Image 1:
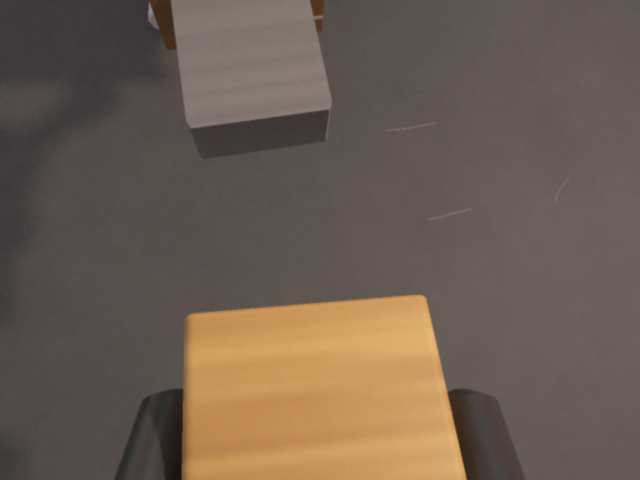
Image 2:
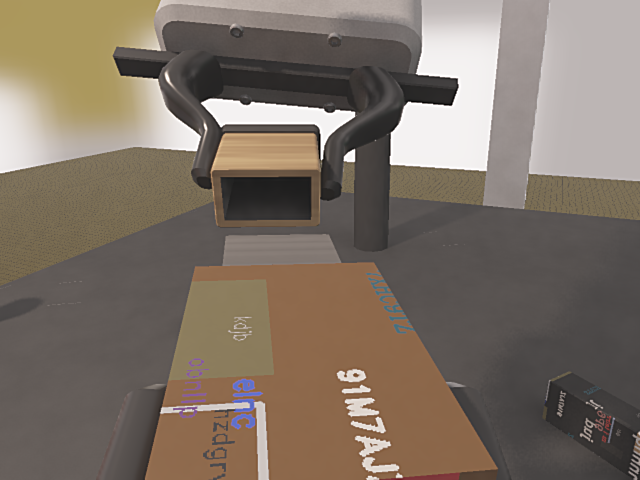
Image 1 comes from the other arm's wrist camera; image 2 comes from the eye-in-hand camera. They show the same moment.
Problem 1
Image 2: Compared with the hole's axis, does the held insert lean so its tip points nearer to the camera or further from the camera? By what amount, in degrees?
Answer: Further, 12°
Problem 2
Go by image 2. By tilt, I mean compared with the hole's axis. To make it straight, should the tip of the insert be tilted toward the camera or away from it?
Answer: The tip should be tilted 12° toward the camera.
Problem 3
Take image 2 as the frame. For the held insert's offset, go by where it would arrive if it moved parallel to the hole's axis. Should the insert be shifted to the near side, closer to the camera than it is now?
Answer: No
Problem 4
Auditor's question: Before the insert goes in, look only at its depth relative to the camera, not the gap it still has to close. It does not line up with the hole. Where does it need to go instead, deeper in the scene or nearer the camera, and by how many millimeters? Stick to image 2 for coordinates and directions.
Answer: Deeper in the scene, 2.6 mm
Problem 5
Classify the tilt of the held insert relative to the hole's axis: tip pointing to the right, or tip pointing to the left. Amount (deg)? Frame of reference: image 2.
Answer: Left, 4°
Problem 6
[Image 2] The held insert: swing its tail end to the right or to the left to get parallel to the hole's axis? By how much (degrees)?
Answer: Left, 4°
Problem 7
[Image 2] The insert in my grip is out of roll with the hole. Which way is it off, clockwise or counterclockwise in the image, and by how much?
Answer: Clockwise, by 2°.
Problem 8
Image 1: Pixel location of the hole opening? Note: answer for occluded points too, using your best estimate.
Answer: (305, 327)
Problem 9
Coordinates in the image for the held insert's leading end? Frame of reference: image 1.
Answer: (263, 135)
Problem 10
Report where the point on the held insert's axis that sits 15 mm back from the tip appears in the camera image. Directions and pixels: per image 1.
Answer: (250, 62)
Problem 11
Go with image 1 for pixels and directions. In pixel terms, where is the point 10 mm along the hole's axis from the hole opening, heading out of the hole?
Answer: (299, 265)
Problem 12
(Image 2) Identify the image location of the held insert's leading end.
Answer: (277, 257)
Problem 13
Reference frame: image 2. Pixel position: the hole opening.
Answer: (267, 199)
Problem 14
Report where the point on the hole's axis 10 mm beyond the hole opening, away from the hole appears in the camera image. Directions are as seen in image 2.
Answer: (265, 215)
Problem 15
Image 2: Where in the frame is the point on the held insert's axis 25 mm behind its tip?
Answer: (285, 306)
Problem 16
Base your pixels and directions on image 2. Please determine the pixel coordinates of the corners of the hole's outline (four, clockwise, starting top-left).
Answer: (220, 177), (311, 176), (311, 219), (224, 220)
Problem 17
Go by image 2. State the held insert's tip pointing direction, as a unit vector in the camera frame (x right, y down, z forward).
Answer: [-0.14, -0.35, 0.93]
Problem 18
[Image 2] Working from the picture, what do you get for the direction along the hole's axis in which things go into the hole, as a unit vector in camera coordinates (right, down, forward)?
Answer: [-0.05, -0.53, 0.85]
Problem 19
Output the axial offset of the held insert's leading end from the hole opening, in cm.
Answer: 3.44 cm
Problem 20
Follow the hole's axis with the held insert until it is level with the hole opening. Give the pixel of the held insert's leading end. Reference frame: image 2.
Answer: (280, 192)
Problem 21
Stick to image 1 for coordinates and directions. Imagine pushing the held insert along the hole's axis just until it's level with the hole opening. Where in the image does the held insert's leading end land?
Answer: (277, 324)
